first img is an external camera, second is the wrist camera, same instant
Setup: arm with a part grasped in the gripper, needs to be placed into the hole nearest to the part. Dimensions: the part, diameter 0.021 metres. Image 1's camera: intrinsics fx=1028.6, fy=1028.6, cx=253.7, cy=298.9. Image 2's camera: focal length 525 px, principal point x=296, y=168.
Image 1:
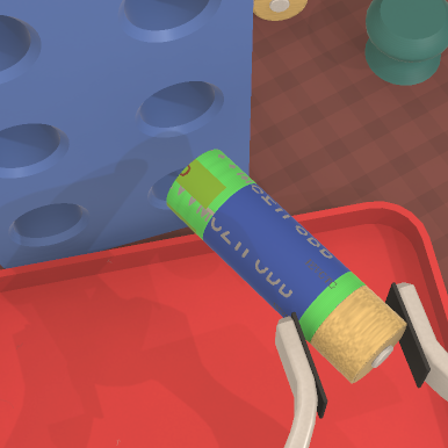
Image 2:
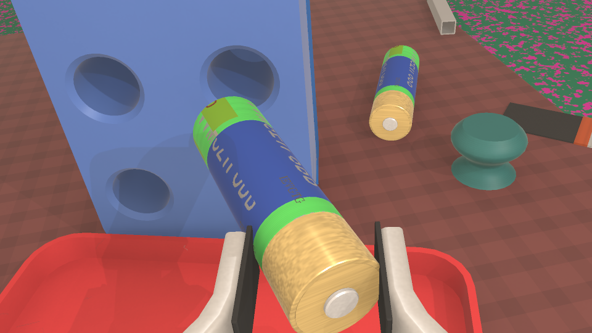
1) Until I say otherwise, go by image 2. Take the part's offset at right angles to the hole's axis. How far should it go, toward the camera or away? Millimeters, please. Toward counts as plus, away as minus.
+5.1 mm

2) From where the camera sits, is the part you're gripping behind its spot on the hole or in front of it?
Behind

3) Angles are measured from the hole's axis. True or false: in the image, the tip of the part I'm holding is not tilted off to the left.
False

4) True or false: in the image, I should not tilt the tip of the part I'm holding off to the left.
True

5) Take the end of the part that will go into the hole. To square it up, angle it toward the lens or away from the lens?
Toward the lens

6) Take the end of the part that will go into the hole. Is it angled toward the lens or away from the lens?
Away from the lens
